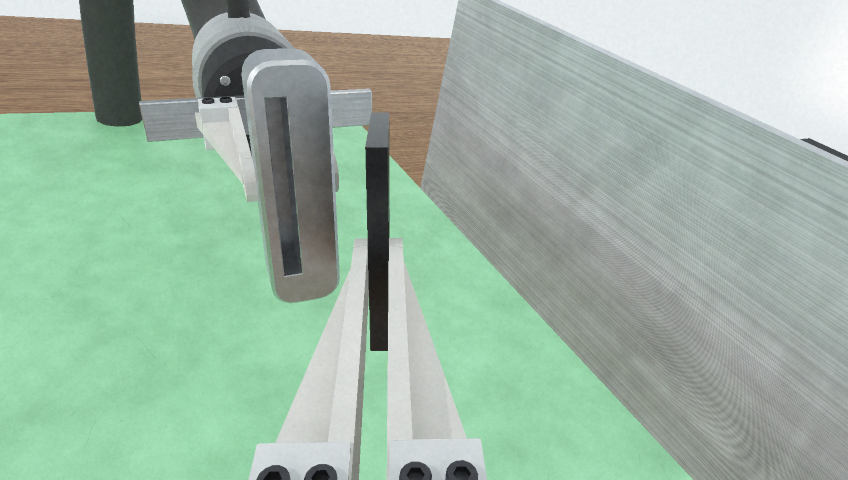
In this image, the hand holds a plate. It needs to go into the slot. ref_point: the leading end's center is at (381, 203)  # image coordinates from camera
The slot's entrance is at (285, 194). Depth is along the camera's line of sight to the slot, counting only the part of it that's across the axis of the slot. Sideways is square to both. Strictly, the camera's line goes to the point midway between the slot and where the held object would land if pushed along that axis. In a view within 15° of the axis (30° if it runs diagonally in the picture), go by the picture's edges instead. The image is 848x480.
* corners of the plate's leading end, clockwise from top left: (371, 112), (389, 112), (390, 281), (374, 281)
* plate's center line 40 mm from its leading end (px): (378, 250)
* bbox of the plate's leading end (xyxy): [371, 112, 390, 281]
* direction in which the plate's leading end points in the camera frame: [-0.05, -0.42, 0.91]
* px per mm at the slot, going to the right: 2.9
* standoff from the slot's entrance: 3 mm
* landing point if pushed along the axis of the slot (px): (378, 199)
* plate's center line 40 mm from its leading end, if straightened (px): (418, 255)
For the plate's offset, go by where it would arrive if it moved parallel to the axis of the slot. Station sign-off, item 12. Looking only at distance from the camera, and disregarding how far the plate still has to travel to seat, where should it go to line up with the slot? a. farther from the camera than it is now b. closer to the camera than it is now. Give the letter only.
b
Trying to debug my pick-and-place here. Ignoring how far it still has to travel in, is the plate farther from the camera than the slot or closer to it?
Farther
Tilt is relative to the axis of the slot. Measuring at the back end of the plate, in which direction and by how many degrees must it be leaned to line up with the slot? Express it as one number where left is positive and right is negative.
-15°
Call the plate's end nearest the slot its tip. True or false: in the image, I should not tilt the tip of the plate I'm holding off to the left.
False
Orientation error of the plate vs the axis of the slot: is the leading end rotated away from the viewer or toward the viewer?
away
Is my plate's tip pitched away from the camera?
Yes.
